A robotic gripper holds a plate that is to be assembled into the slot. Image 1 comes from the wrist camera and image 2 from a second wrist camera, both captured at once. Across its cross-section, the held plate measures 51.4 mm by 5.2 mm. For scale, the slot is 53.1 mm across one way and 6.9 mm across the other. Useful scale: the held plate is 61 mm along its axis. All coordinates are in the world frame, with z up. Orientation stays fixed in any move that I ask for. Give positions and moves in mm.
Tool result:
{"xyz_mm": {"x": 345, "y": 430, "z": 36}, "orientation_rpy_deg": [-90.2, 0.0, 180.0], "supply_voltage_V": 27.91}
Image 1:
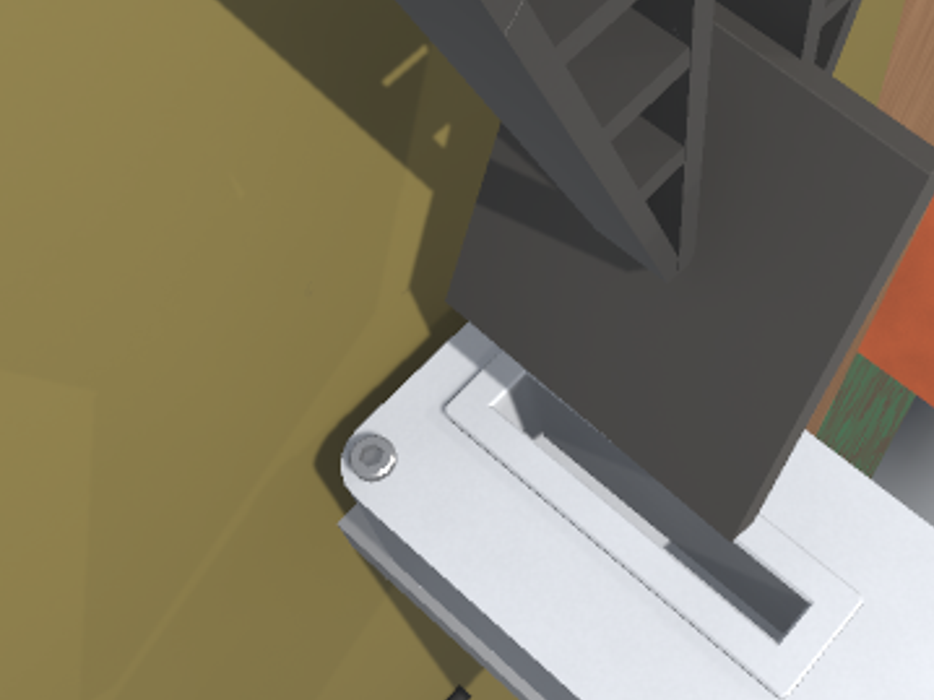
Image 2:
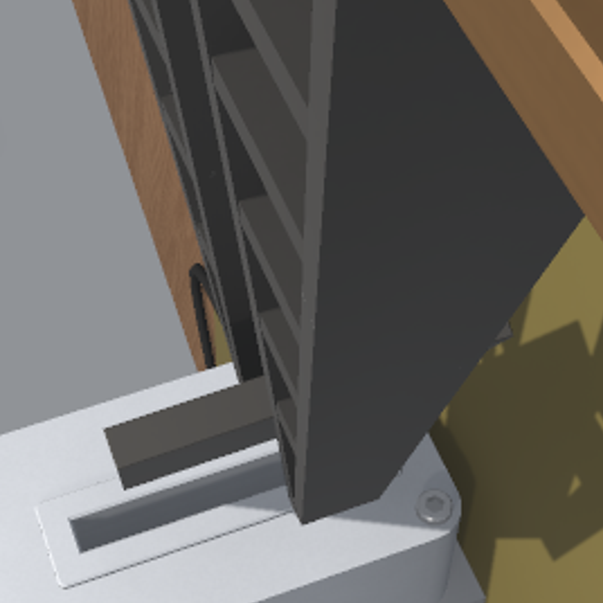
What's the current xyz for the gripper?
{"x": 345, "y": 430, "z": 36}
